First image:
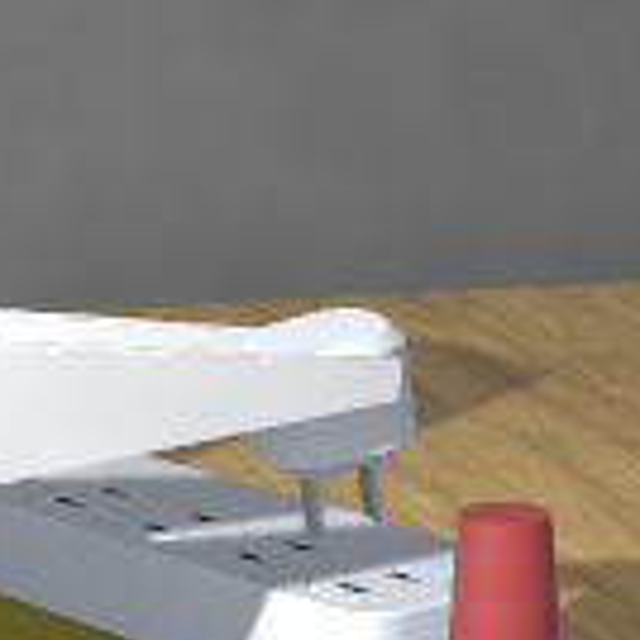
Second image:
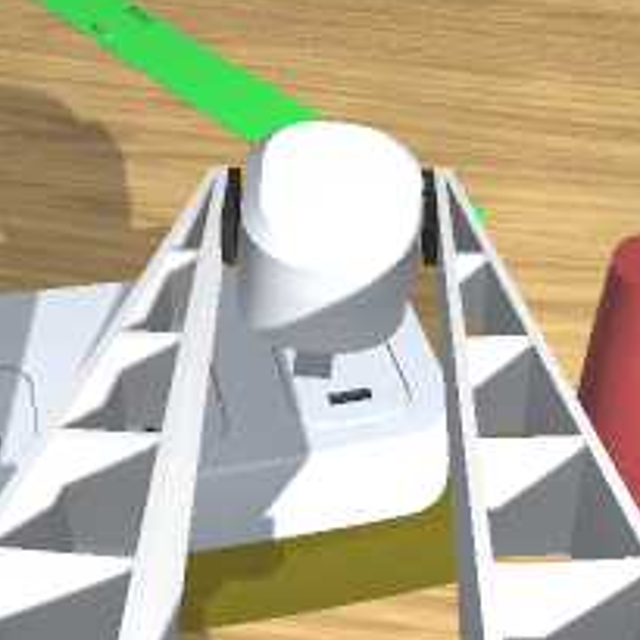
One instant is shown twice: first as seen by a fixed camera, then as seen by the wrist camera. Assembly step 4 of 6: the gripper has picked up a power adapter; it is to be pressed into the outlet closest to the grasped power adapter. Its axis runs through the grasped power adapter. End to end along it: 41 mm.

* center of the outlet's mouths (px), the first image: (378, 582)
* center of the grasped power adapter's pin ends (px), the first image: (344, 526)
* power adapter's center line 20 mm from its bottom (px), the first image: (331, 433)
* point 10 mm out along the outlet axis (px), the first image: (377, 534)
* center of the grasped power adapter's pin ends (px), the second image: (312, 346)
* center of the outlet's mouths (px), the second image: (340, 372)
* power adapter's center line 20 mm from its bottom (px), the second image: (322, 271)
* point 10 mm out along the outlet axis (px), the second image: (341, 332)
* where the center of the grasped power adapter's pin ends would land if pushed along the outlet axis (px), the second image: (312, 390)
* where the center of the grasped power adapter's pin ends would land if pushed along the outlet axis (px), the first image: (345, 579)

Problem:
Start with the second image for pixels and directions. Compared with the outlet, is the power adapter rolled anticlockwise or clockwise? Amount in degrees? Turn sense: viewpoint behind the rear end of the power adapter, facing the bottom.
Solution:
16° clockwise

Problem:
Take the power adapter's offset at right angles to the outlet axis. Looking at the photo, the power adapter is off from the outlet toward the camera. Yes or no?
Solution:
Yes

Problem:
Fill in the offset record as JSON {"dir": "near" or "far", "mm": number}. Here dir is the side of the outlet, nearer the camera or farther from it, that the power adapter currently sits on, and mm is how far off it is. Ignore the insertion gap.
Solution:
{"dir": "near", "mm": 4.8}

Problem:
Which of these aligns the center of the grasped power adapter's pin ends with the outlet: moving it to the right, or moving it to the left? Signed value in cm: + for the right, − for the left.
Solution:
0.49

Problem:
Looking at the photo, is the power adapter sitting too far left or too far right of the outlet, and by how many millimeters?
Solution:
Too far left, 4.9 mm

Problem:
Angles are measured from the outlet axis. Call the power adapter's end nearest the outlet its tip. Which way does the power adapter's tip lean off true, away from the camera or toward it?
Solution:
Away

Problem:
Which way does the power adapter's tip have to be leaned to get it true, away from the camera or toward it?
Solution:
Toward

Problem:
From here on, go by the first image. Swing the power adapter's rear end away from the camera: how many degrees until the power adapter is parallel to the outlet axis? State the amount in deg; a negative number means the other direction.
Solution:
8

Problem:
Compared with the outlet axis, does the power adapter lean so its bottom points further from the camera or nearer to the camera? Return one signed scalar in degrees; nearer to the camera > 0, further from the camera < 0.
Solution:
-8
